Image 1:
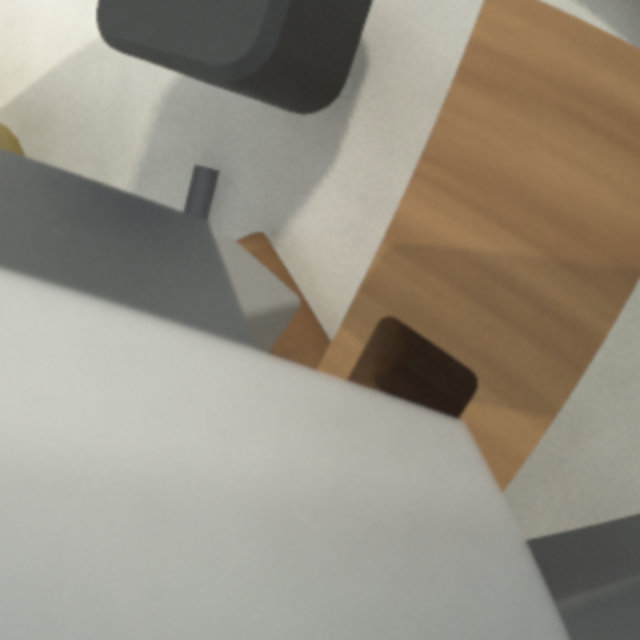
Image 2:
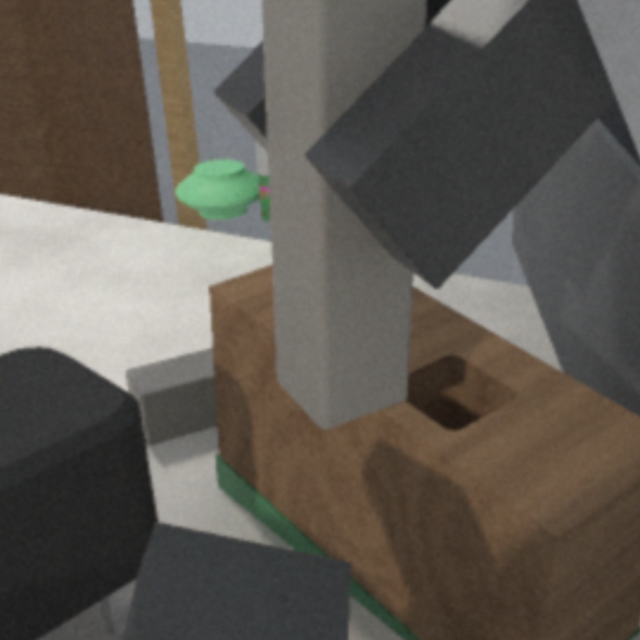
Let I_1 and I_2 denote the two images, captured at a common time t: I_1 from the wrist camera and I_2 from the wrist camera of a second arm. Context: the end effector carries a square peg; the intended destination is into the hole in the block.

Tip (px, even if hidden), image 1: (238, 307)
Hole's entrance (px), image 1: (404, 393)
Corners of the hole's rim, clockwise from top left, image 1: (384, 309), (484, 379), (421, 475), (331, 406)
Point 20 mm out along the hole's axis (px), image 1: (353, 430)
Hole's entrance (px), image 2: (452, 390)
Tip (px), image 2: (341, 390)
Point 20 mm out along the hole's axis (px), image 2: (462, 295)
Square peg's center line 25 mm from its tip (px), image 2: (342, 252)
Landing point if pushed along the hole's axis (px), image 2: (340, 445)
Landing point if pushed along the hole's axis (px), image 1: (275, 298)
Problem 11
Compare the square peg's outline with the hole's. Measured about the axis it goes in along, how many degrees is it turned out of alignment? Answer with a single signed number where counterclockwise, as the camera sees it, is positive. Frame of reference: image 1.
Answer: -8 degrees
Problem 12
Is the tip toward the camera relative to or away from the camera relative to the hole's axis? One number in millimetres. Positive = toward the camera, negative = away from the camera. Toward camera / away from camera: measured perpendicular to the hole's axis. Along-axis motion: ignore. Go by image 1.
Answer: -14.6
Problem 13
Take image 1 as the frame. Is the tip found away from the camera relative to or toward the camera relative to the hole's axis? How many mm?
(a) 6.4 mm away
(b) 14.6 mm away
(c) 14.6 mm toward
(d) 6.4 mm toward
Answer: b
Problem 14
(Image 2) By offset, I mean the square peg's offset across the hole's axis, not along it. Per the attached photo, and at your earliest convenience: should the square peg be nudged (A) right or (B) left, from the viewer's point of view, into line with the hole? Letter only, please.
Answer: A
